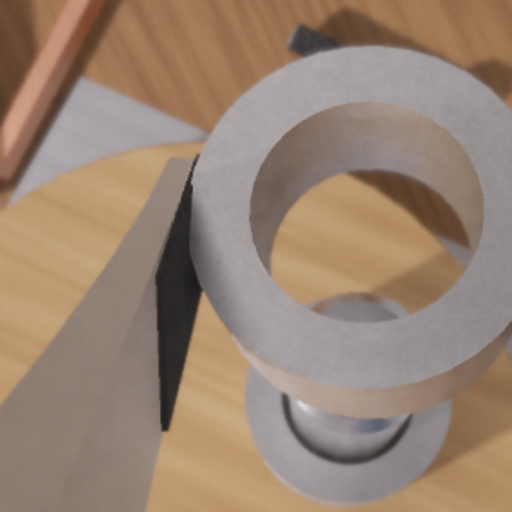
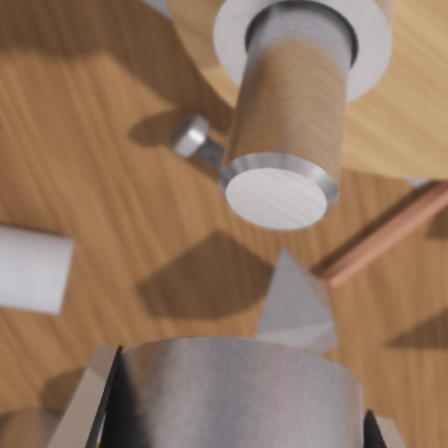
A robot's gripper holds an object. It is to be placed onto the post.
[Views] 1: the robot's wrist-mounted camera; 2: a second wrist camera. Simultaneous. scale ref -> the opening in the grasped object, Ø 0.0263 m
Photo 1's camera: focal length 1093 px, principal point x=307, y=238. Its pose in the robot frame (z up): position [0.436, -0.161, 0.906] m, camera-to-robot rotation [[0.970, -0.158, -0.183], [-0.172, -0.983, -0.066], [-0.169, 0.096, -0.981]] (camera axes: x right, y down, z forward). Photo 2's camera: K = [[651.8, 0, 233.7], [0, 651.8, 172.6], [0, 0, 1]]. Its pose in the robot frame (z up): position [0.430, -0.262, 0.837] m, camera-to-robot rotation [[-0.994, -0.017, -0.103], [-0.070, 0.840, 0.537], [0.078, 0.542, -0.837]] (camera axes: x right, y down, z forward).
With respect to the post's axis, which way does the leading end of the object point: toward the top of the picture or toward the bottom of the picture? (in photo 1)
Down
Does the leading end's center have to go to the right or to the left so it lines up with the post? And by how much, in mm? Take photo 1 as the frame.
0.3 mm left
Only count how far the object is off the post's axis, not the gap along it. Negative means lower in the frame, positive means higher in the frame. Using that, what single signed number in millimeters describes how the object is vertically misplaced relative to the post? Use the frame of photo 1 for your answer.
+7.2 mm
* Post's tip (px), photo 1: x=358, y=359
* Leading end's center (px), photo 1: x=370, y=263
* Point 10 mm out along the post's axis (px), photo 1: x=361, y=348
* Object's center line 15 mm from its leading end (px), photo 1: x=367, y=226
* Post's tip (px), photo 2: x=275, y=200
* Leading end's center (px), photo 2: x=237, y=382
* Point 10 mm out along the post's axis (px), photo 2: x=268, y=245
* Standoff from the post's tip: 32.8 mm
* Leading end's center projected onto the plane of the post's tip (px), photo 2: x=265, y=220
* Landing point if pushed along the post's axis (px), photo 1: x=359, y=314
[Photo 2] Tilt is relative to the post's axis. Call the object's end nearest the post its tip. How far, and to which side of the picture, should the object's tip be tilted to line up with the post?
4.3° to the right
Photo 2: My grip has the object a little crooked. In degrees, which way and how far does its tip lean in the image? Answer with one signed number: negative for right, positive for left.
4.3°
